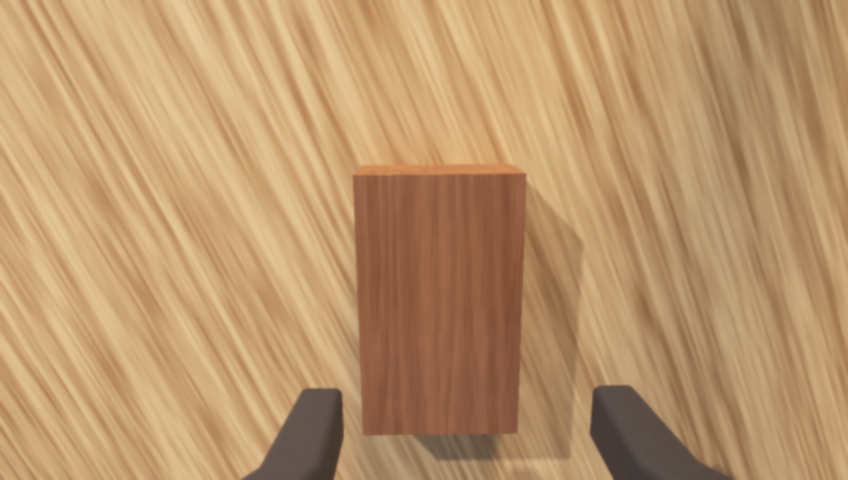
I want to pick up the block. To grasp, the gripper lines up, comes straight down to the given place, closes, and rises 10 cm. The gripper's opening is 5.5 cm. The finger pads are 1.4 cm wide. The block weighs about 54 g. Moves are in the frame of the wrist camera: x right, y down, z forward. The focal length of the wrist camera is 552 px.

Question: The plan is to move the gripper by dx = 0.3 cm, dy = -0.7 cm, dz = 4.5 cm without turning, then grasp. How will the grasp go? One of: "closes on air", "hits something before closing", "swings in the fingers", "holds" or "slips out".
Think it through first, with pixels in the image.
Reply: Open fingertips: (376, 343) and (557, 342)
Their height above the table: 1.6 cm
Way in: a finger hits the block at (358, 335).
Answer: hits something before closing
